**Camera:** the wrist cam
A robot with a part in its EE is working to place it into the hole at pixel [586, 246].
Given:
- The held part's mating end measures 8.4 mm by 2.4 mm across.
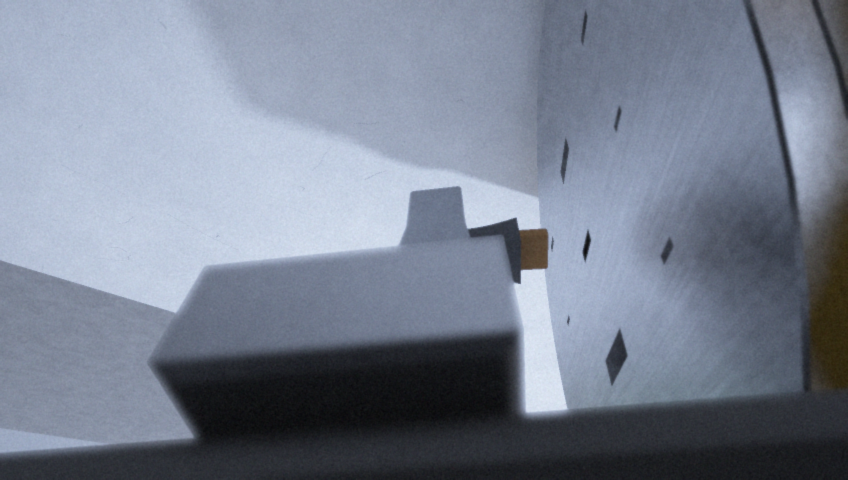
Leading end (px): [547, 248]
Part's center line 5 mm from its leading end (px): [522, 250]
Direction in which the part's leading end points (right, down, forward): [0.99, -0.06, -0.11]
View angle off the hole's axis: 77°
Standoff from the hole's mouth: 10.1 mm
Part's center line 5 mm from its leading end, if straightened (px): [522, 250]
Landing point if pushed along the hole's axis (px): [597, 244]

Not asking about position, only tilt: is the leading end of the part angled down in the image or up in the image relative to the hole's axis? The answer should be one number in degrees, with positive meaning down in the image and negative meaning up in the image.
+2

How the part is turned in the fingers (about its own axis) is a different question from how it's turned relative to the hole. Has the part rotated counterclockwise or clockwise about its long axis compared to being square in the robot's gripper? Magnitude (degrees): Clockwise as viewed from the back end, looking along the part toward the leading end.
2° counterclockwise

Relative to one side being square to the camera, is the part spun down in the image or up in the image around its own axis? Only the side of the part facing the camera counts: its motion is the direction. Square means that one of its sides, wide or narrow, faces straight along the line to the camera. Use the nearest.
Down

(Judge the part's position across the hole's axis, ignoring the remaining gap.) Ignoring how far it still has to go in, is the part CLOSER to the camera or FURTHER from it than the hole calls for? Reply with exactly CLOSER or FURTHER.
CLOSER

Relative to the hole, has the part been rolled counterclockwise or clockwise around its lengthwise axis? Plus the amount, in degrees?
22° counterclockwise
